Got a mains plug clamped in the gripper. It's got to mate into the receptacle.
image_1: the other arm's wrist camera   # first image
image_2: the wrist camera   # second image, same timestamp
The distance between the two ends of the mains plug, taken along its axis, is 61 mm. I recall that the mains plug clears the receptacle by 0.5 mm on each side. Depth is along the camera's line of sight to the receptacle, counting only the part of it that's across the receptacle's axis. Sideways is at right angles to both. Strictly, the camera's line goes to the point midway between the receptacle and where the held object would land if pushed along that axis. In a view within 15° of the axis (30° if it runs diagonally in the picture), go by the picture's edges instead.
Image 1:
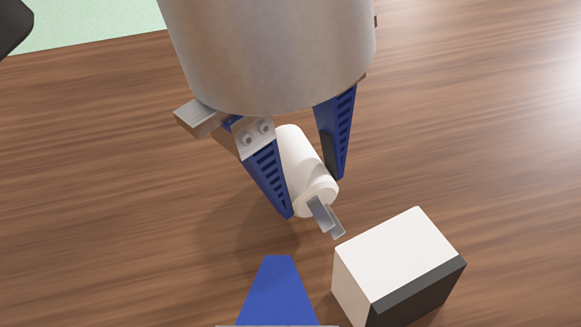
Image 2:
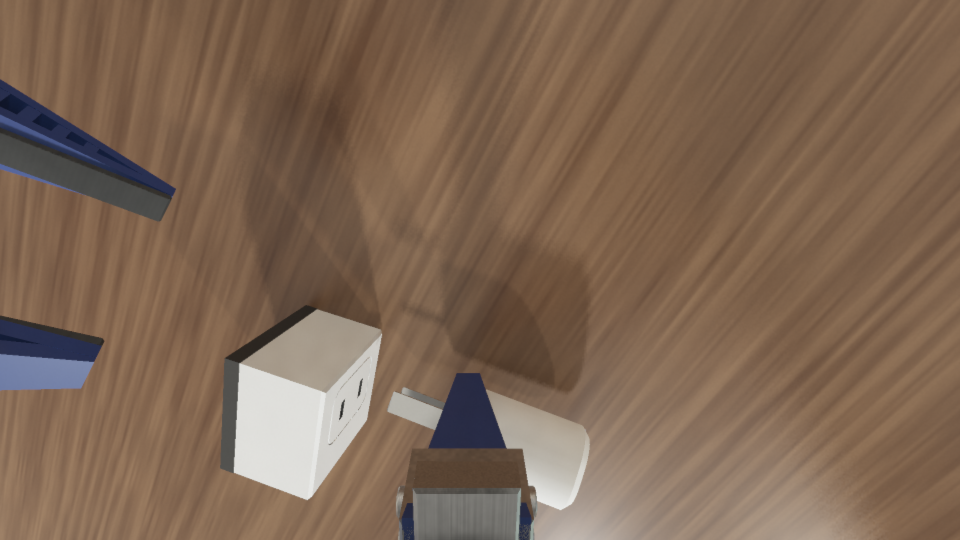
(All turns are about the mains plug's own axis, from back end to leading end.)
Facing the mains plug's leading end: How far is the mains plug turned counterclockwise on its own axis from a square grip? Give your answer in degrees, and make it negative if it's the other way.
27

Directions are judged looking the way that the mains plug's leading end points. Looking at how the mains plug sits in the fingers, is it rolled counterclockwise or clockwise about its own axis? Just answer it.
Clockwise

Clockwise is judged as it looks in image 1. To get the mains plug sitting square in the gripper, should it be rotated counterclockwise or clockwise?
Clockwise
